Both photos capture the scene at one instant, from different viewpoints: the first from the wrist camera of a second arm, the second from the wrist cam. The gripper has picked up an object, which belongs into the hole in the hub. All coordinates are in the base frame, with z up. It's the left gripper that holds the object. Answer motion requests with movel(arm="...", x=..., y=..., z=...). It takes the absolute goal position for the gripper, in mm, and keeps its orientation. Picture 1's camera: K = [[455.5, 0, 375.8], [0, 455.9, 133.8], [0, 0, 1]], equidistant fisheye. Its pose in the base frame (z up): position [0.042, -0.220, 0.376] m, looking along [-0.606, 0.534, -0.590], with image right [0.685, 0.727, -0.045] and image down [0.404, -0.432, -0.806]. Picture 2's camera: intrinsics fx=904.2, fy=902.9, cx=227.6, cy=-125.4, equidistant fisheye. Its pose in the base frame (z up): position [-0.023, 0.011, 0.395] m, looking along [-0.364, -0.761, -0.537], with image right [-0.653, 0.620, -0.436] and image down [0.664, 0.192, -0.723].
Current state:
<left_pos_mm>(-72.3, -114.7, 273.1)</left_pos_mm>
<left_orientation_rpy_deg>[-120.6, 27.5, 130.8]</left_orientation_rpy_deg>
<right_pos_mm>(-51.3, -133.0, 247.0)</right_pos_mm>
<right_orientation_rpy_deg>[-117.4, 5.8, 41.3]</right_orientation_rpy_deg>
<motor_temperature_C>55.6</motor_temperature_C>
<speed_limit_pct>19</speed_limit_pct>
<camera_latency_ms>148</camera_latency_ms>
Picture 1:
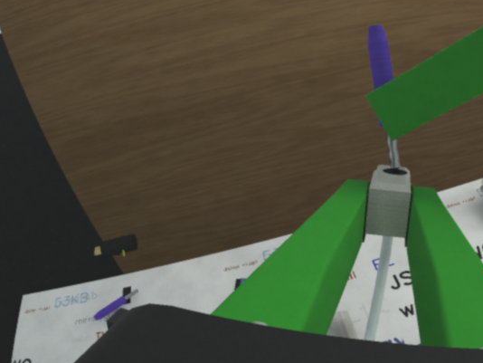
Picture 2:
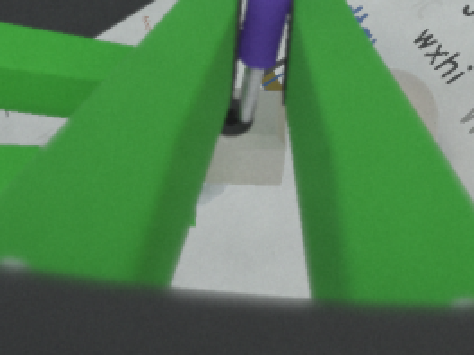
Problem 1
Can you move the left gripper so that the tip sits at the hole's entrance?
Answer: movel(arm="left", x=-70.4, y=-116.8, z=274.0)
